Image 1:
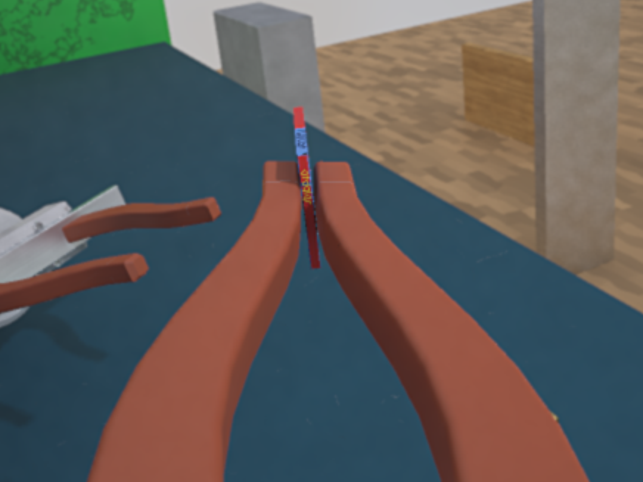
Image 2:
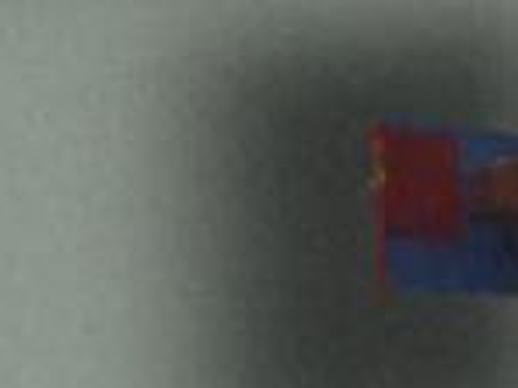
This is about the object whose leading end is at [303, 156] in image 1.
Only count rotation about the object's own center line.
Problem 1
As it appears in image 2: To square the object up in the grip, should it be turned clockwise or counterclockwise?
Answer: Counterclockwise
